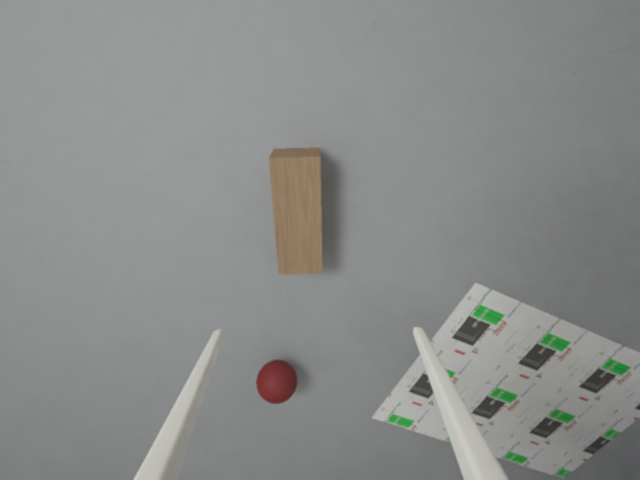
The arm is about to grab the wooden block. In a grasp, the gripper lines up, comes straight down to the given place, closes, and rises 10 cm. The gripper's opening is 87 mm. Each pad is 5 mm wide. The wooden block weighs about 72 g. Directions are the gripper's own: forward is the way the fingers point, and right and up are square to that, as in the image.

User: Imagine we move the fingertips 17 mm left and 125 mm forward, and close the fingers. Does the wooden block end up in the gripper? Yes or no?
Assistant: No
